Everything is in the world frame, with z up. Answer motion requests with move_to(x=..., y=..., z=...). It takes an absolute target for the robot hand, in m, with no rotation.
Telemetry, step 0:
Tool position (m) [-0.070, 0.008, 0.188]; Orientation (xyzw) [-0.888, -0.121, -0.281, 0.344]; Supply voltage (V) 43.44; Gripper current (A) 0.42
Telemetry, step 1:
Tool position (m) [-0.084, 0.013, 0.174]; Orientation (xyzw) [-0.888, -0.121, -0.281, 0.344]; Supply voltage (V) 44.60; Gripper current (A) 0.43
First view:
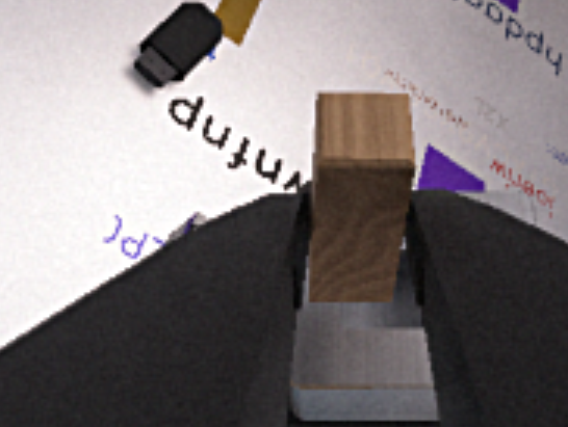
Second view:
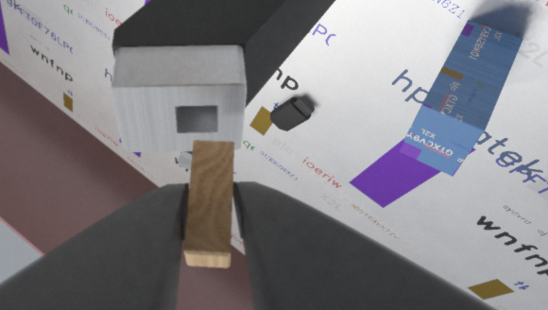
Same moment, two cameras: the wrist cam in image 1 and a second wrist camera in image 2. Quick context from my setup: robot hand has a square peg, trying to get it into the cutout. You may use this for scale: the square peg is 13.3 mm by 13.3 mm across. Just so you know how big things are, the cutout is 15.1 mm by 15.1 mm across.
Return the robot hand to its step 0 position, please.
move_to(x=-0.070, y=0.008, z=0.188)
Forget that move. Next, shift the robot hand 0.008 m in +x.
move_to(x=-0.076, y=0.013, z=0.174)
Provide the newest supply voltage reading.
44.60 V
